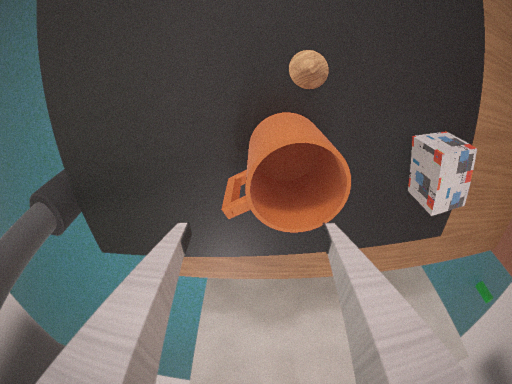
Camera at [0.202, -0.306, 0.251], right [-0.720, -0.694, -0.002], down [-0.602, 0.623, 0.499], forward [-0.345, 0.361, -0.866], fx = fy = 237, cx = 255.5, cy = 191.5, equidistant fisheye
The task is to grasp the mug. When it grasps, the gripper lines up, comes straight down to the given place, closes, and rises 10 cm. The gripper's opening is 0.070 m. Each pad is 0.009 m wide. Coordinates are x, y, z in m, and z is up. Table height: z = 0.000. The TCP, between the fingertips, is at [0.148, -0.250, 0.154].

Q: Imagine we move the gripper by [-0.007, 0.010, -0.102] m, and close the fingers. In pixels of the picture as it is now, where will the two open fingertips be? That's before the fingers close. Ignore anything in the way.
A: [216, 168] and [292, 168]

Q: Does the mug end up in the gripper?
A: Yes
